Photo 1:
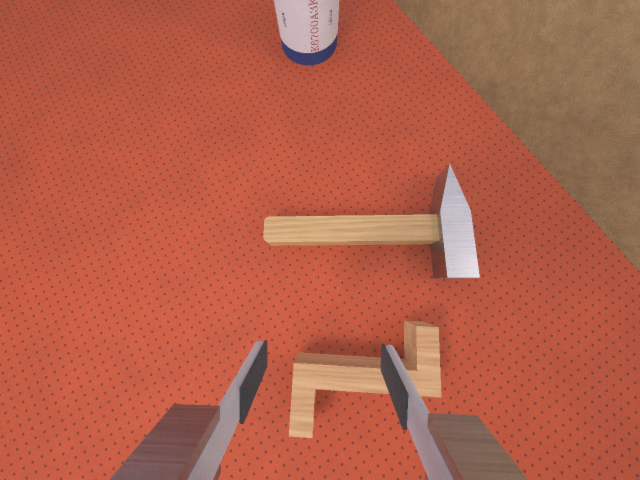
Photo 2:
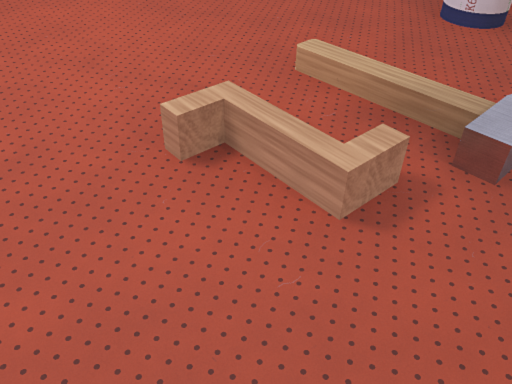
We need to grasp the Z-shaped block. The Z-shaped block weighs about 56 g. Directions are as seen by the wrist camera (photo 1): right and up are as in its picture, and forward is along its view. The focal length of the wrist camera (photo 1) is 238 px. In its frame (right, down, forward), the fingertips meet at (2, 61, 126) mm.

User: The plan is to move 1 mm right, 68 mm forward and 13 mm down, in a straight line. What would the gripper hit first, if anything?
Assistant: Nothing
